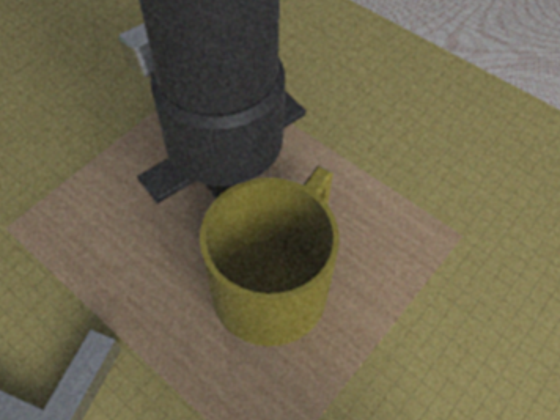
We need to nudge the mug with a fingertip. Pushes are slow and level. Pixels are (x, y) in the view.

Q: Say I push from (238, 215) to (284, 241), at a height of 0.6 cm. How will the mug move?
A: It slides, and turns clockwise by about 15° (seen from above).
